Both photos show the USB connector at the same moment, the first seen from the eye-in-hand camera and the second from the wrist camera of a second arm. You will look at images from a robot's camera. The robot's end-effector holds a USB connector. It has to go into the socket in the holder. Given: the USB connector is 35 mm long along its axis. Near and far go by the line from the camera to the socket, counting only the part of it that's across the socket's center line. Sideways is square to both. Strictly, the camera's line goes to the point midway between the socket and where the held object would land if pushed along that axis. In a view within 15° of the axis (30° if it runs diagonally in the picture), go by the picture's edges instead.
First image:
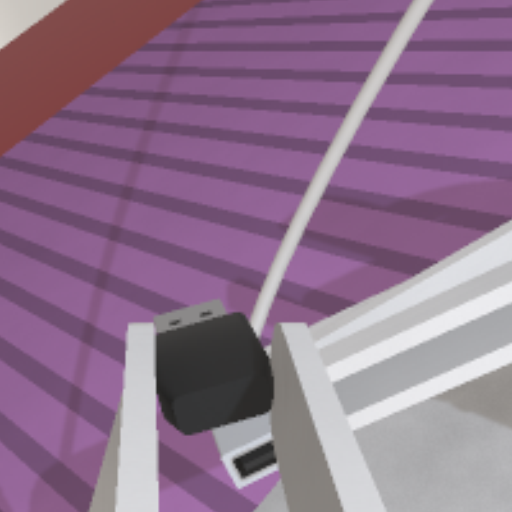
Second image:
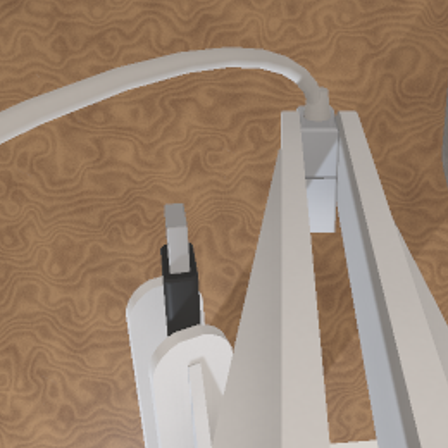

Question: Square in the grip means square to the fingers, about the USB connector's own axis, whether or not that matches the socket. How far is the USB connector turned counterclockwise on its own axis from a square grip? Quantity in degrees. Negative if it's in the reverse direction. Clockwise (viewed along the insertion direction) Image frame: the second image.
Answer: 14
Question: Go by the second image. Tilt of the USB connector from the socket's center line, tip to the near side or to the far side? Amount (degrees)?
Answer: 0°
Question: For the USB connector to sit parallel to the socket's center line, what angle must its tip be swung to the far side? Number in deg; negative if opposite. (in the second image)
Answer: 0
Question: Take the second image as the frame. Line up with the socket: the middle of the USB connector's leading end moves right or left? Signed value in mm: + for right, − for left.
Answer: 32
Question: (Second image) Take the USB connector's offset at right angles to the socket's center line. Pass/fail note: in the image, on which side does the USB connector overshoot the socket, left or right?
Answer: Left
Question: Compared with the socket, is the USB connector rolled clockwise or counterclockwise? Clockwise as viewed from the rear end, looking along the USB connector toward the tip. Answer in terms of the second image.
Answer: clockwise
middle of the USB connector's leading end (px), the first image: [189, 318]
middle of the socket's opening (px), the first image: [266, 455]
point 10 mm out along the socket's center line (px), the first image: [277, 481]
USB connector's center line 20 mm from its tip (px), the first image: [206, 363]
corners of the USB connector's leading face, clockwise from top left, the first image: [152, 316], [219, 297], [225, 321], [158, 339]
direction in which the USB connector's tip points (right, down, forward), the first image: [-0.17, -0.45, 0.87]
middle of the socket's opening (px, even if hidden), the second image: [314, 215]
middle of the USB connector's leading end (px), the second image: [175, 214]
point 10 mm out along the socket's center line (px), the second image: [313, 253]
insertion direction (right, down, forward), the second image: [0.02, -0.91, -0.41]
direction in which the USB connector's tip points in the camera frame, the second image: [0.03, -0.91, -0.41]
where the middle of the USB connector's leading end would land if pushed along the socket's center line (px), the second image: [175, 214]
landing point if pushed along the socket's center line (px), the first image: [188, 318]
